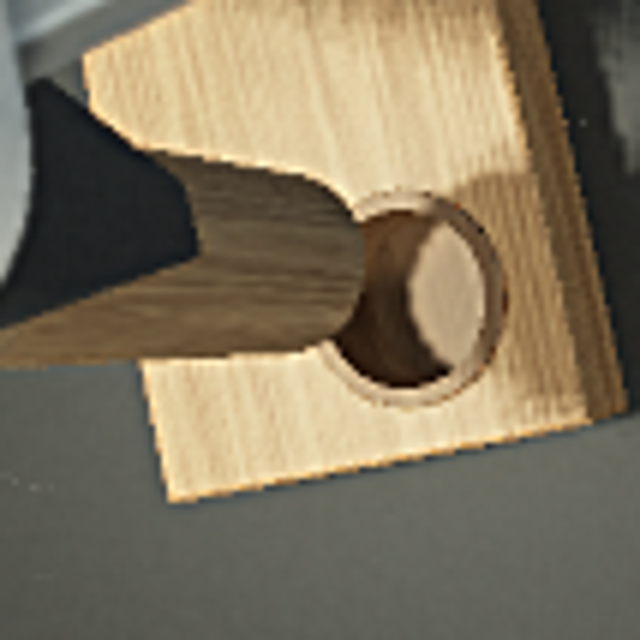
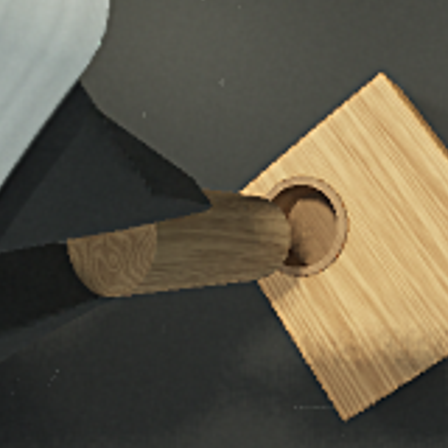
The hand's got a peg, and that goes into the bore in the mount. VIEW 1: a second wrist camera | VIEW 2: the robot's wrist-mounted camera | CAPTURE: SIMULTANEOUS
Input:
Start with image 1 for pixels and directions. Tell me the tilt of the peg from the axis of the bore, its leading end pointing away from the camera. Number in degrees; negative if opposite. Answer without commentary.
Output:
-1

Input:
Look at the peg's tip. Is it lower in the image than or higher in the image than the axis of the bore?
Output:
higher
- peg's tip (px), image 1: (285, 263)
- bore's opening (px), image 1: (400, 299)
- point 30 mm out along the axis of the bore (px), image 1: (318, 306)
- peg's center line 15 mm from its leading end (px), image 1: (230, 260)
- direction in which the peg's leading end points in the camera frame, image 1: [0.44, -0.03, 0.90]
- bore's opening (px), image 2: (298, 225)
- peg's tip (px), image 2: (252, 237)
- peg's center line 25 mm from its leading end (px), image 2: (211, 237)
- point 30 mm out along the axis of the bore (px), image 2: (260, 220)
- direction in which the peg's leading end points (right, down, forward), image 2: [0.39, -0.05, 0.92]
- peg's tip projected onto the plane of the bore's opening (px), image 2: (305, 242)
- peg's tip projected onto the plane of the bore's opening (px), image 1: (399, 261)

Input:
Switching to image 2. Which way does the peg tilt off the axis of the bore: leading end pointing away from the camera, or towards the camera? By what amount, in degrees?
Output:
2° away

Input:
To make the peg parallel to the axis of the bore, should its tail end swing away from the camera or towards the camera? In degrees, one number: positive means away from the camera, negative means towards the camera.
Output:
2
